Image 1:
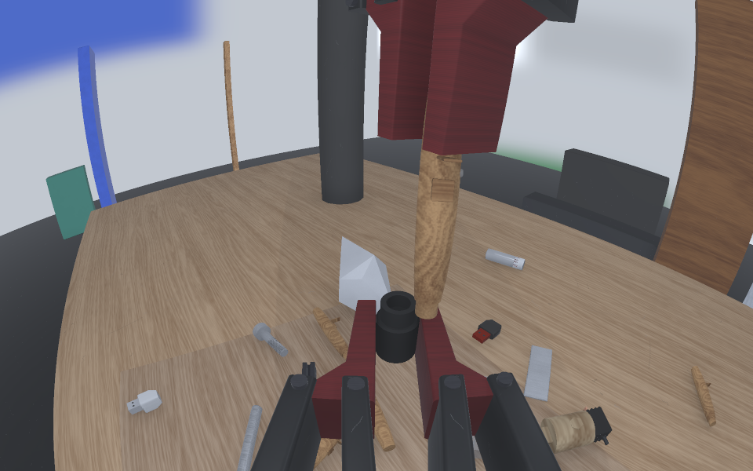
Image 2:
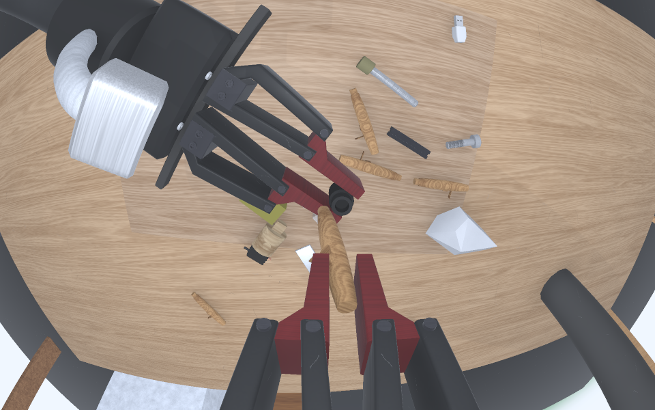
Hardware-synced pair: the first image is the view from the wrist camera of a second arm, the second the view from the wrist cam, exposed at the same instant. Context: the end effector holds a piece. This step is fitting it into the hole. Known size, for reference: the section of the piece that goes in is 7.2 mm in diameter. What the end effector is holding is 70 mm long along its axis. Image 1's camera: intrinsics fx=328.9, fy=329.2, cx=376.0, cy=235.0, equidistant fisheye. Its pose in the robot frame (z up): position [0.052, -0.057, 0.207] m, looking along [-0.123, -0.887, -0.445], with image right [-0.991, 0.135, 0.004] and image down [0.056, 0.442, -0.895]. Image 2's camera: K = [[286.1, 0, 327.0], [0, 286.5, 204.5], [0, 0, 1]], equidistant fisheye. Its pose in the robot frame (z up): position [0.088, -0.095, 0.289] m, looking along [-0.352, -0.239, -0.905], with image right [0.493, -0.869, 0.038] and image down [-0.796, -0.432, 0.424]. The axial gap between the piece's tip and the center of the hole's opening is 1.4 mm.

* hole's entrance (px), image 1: (398, 302)
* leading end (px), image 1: (425, 313)
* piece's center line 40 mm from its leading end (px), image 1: (438, 187)
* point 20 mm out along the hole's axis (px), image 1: (402, 251)
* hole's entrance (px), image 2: (341, 206)
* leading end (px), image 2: (323, 210)
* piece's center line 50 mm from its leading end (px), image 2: (338, 272)
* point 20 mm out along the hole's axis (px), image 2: (343, 222)
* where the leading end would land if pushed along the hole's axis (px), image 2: (323, 209)
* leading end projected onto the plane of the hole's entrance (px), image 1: (425, 316)
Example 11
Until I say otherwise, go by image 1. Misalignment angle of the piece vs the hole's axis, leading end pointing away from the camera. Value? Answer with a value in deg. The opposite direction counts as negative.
-12.1
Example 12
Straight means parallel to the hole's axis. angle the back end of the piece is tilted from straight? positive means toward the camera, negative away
-12.1°
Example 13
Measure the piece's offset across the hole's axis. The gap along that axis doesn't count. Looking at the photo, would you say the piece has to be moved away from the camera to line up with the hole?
Yes
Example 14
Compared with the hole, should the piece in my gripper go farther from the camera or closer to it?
It should go farther from the camera.
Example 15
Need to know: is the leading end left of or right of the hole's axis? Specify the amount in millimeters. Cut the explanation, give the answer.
right, 9.2 mm
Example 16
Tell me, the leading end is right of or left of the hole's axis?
right
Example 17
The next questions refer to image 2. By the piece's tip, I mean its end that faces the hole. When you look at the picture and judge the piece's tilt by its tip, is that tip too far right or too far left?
The tip is too far left.
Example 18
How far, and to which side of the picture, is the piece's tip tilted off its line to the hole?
8.0° to the left
